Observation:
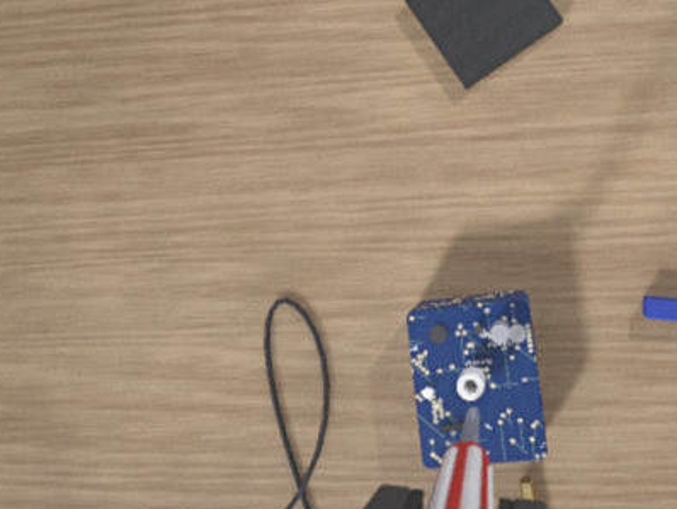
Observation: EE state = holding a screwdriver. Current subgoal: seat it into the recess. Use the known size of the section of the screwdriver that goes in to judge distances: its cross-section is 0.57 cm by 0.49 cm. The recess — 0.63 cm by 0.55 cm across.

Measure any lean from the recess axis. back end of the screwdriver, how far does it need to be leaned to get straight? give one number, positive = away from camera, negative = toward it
+12°
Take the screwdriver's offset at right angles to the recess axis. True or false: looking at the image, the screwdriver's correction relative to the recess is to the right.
False
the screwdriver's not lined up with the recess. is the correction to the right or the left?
to the left
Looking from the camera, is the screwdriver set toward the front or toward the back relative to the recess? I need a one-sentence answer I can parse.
It is set toward the back.
